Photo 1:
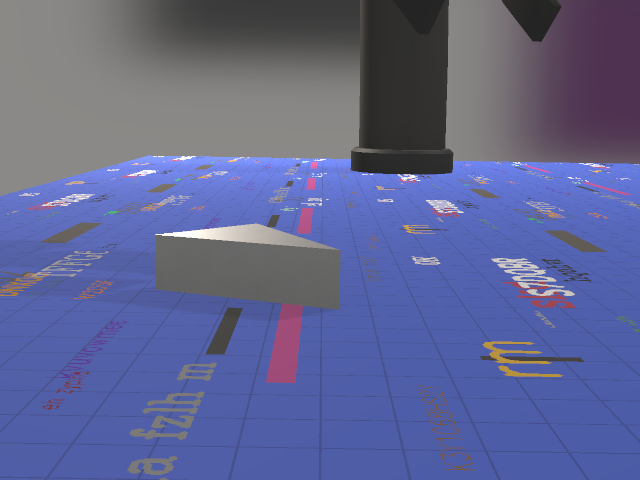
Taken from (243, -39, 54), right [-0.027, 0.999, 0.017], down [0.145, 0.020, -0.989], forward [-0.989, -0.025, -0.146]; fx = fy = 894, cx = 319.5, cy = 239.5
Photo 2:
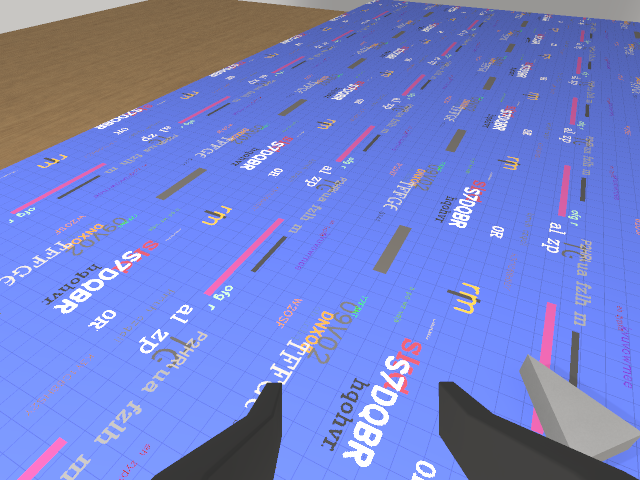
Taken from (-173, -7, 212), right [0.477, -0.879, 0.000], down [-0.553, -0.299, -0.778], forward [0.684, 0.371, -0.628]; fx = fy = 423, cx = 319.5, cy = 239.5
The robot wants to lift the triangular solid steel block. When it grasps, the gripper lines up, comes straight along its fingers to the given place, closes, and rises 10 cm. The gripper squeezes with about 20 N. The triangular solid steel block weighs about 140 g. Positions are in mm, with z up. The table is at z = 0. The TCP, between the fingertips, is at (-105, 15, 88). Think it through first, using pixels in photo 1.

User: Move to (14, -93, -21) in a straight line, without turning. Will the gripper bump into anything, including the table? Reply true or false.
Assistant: Path of the gripper's tip: (491, 19) to (136, 387)
Height above the table: 88 mm to -21 mm
After 117 mm, a finger hits the triangular solid steel block at (227, 230).
Answer: true
